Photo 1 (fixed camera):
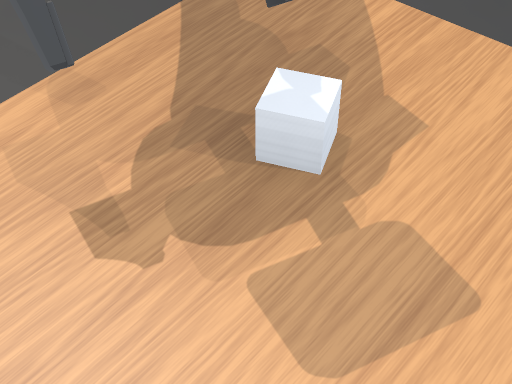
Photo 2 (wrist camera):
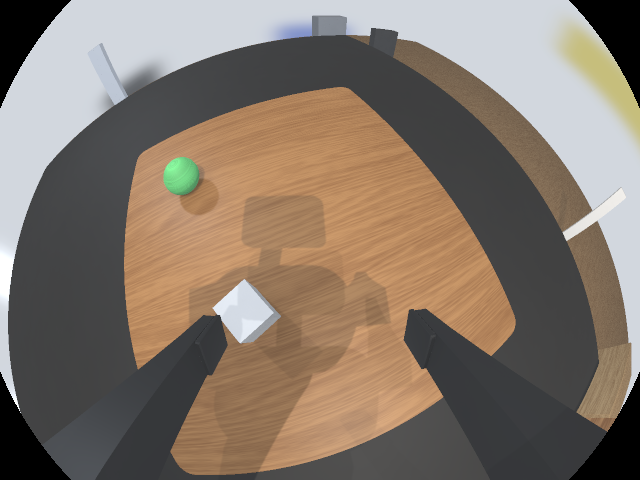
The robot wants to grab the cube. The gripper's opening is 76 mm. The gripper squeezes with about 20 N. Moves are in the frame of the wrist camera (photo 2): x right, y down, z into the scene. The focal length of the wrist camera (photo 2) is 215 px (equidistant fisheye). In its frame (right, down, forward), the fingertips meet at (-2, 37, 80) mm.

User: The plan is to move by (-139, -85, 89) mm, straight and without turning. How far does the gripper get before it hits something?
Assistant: All the way

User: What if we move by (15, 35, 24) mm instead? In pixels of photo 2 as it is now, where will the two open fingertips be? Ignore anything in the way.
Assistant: (275, 370) and (407, 360)

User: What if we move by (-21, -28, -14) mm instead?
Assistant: (156, 267) and (367, 266)

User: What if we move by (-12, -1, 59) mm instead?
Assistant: (244, 293) and (356, 291)

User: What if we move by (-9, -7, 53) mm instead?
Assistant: (243, 286) and (361, 284)

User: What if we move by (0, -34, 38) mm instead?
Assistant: (248, 246) and (383, 242)

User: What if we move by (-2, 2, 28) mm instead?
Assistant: (242, 313) and (383, 309)
